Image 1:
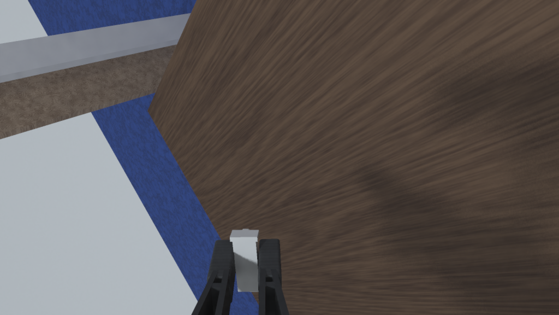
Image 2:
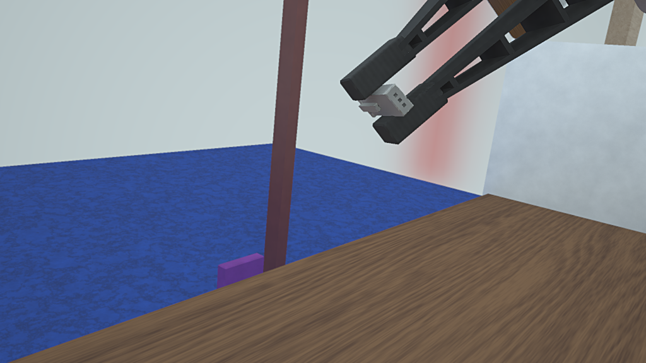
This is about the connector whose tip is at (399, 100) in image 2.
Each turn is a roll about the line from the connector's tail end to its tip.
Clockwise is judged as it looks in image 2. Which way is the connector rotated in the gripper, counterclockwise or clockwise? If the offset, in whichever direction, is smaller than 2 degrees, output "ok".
Counterclockwise
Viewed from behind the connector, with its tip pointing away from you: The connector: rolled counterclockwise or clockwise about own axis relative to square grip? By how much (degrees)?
Clockwise, 6 degrees
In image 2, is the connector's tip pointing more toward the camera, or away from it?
Toward
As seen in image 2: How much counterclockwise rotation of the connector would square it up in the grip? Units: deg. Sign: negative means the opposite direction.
-6
